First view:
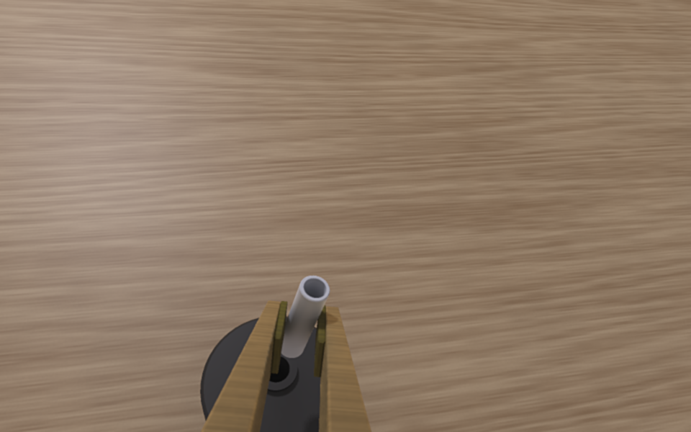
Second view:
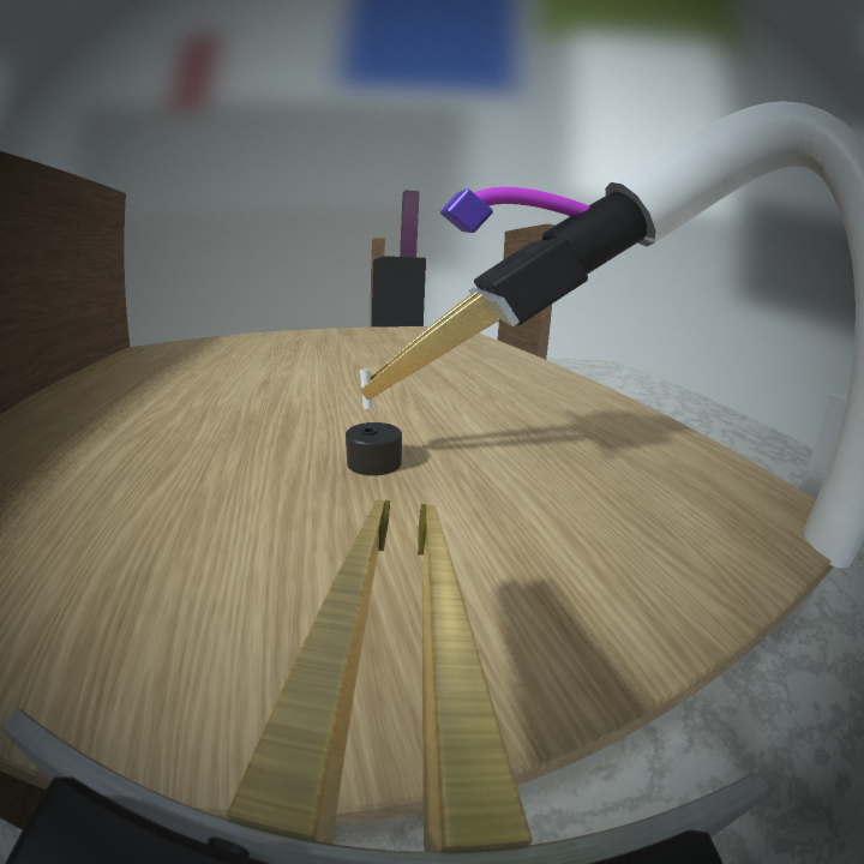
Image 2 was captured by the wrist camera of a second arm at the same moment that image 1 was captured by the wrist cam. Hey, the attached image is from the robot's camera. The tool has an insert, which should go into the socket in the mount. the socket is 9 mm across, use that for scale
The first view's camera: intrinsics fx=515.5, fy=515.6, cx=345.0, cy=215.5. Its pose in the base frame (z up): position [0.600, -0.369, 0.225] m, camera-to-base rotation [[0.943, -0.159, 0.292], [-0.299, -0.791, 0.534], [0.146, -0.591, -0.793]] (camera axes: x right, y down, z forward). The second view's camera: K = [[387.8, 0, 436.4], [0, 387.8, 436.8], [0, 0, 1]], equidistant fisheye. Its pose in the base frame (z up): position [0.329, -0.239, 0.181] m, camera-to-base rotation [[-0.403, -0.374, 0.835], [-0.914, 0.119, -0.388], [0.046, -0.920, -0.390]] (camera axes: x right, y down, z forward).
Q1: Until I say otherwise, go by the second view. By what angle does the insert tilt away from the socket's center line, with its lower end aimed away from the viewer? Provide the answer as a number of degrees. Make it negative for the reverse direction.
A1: -8
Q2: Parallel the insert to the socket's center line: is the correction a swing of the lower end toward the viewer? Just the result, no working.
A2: No
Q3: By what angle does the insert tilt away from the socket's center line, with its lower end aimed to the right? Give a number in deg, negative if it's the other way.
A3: 5
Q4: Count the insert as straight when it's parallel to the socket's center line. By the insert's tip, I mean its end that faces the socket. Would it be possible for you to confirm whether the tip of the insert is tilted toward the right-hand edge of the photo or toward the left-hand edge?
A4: It is tilted toward the right-hand edge.
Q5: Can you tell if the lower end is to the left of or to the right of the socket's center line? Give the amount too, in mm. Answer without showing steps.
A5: Left, 0.4 mm
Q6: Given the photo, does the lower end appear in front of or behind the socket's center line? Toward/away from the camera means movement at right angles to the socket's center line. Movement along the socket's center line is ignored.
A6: Behind
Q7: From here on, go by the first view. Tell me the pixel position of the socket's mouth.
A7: (276, 368)
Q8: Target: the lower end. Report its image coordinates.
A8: (291, 345)
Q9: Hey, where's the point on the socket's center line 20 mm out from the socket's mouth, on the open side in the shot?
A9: (278, 344)
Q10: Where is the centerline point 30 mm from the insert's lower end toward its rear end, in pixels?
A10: (313, 291)
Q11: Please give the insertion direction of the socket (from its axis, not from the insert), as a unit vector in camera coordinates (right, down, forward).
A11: [-0.15, 0.59, 0.79]
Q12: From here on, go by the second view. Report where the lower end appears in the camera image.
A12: (368, 407)
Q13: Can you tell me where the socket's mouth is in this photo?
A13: (369, 430)
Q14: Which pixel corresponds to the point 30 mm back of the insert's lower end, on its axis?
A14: (365, 371)
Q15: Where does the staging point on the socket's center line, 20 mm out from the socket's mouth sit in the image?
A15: (368, 407)
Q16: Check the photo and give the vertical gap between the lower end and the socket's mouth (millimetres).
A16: 18.3 mm
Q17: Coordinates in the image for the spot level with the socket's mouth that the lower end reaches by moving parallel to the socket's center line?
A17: (368, 428)
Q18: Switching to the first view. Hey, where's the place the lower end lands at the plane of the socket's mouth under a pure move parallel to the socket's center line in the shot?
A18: (287, 367)
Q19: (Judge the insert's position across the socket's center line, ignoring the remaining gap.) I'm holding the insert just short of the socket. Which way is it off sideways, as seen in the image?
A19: Right.
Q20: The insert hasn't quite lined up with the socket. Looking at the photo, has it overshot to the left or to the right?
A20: It has overshot to the right.
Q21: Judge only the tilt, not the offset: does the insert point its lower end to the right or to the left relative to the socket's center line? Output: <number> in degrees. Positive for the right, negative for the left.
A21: -7
